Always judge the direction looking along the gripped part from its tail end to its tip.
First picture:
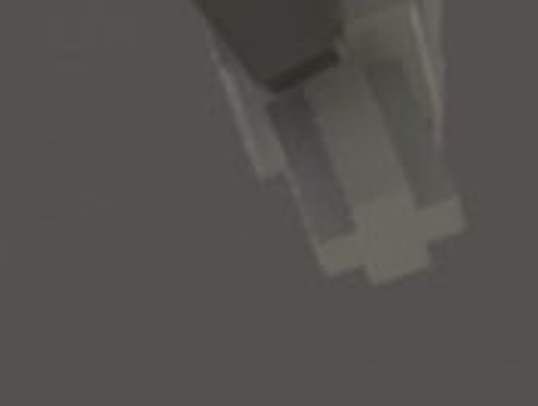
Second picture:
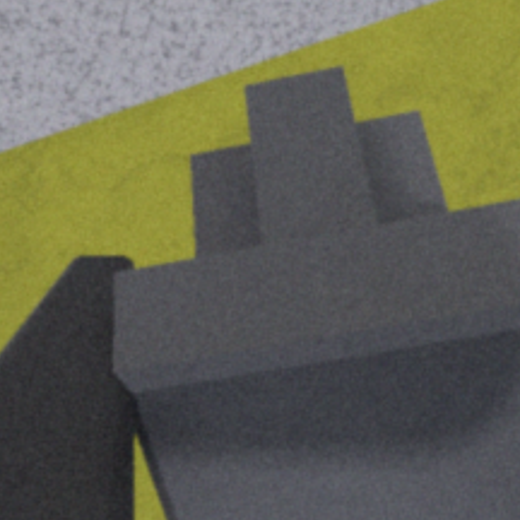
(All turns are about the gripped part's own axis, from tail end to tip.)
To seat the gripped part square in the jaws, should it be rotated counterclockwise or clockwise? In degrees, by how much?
clockwise, 14 degrees
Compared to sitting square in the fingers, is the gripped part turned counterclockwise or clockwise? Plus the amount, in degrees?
counterclockwise, 14 degrees
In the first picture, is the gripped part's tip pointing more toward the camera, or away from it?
toward
